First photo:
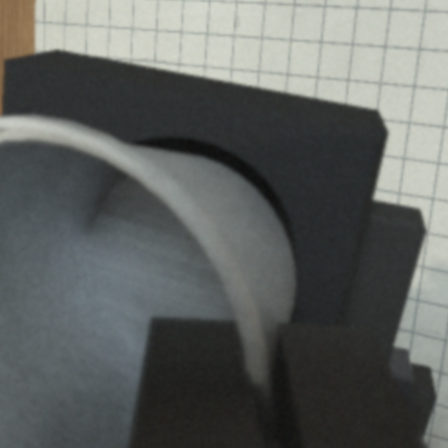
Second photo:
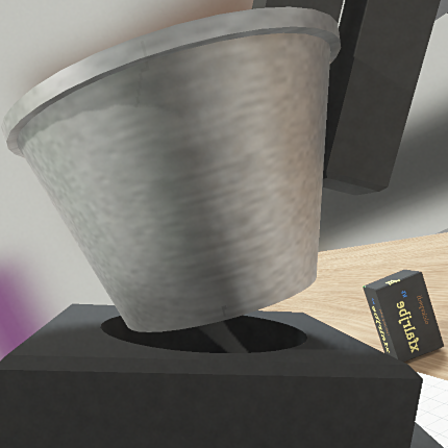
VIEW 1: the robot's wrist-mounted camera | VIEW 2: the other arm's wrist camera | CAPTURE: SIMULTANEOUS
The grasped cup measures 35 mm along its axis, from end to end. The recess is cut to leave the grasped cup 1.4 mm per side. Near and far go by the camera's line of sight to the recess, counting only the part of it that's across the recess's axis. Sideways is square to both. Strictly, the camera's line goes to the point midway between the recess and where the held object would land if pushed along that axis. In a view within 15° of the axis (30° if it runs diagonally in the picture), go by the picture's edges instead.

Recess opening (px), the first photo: (177, 255)
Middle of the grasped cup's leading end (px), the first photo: (187, 269)
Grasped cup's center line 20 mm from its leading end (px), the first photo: (117, 312)
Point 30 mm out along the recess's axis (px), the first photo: (134, 330)
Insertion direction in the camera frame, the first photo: [0.07, -0.35, 0.93]
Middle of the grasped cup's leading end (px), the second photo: (219, 298)
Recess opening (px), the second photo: (203, 327)
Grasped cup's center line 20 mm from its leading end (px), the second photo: (192, 191)
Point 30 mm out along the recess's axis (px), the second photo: (213, 161)
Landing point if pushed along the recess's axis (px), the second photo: (217, 327)
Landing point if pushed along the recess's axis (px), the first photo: (193, 257)

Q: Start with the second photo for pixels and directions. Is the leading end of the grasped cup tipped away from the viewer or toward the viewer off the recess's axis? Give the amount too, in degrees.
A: Away, 4.0°

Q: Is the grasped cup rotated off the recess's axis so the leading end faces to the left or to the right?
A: Right

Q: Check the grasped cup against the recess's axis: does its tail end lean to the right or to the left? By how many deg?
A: Left, 17.8°

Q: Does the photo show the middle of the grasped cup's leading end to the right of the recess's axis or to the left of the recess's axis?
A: Right

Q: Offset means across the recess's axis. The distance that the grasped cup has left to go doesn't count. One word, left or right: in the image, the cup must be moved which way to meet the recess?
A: left

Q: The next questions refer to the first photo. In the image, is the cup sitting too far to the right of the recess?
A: Yes

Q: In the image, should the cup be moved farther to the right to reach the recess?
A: No
